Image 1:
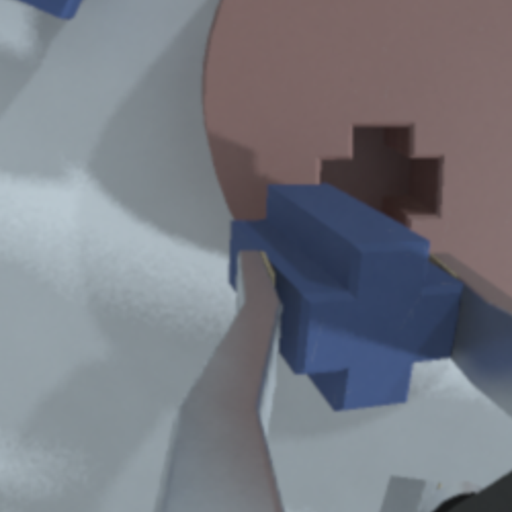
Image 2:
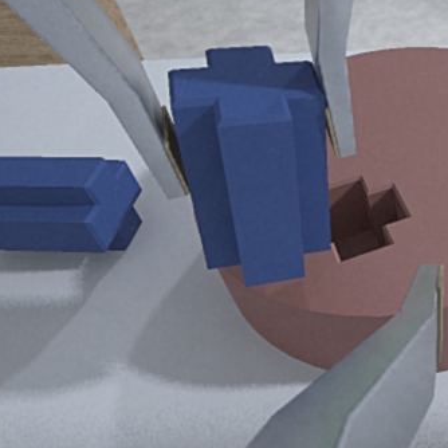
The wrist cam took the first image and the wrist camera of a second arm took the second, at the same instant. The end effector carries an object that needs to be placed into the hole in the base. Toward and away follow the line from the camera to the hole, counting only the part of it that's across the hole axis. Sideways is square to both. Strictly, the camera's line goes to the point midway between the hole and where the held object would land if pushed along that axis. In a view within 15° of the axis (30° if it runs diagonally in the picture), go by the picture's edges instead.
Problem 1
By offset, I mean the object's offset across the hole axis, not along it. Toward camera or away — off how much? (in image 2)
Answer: 12.0 mm toward the camera.
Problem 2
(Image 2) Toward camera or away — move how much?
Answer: 12.0 mm away from the camera.
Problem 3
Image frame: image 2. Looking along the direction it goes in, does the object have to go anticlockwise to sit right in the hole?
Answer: Yes
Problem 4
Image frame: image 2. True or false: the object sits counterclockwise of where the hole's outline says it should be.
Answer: False.
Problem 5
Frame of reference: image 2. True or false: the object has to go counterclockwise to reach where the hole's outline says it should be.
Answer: True.
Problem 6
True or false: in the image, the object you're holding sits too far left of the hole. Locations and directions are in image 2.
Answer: True
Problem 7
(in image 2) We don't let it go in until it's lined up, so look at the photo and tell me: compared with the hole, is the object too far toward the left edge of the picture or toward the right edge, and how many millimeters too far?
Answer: Toward the left edge, 24.5 mm
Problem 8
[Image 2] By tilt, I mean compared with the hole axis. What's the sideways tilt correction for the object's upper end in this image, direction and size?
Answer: Left, 10°
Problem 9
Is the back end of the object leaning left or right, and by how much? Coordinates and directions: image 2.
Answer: Right, 10°
